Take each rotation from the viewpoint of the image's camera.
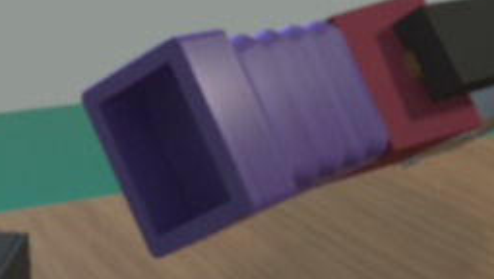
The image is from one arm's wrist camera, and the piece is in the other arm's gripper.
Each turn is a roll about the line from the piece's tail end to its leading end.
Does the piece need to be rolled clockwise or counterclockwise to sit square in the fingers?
counterclockwise
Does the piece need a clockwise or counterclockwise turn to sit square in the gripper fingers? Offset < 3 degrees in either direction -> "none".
counterclockwise
